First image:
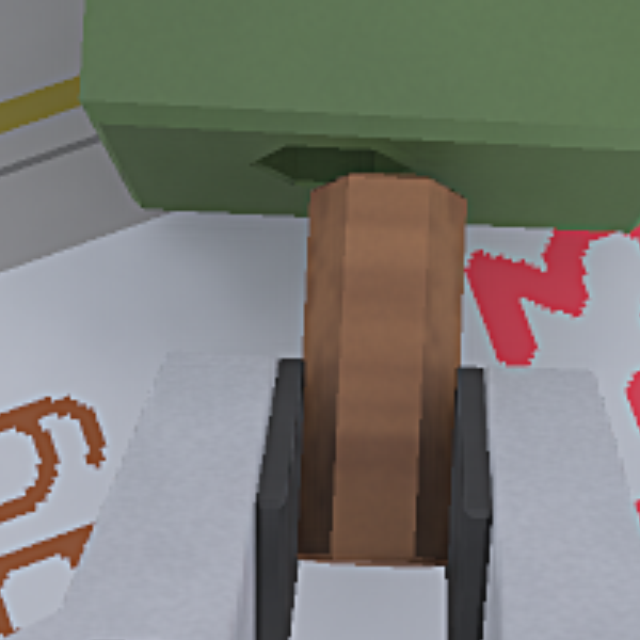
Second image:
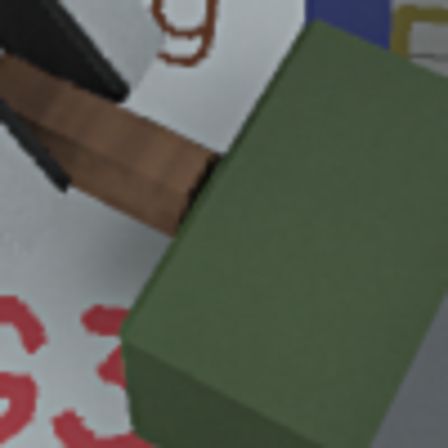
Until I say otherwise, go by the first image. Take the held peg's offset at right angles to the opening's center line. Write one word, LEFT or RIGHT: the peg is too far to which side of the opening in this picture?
RIGHT
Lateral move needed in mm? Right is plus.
-5.0 mm
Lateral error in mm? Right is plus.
5.0 mm
